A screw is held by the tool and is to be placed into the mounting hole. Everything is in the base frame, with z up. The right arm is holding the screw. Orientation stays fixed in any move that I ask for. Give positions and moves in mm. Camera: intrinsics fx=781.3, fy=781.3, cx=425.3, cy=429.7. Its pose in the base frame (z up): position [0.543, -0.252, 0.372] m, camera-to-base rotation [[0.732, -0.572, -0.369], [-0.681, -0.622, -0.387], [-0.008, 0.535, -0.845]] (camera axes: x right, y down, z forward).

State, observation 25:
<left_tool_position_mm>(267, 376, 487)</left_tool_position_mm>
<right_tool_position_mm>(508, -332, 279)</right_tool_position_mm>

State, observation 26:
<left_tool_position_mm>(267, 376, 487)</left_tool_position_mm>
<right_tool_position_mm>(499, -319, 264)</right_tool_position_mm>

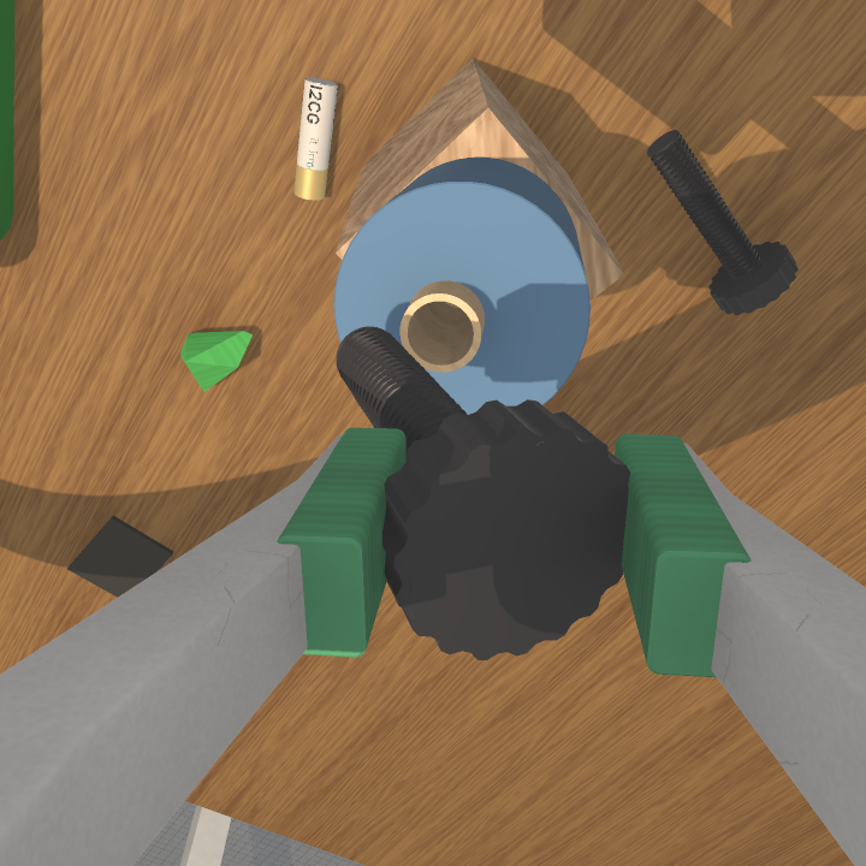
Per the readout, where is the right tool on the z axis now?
264 mm
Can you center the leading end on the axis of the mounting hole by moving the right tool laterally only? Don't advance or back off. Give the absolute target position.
(513, -328, 266)
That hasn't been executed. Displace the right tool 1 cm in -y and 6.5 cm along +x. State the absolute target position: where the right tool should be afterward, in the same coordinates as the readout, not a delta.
(564, -329, 264)
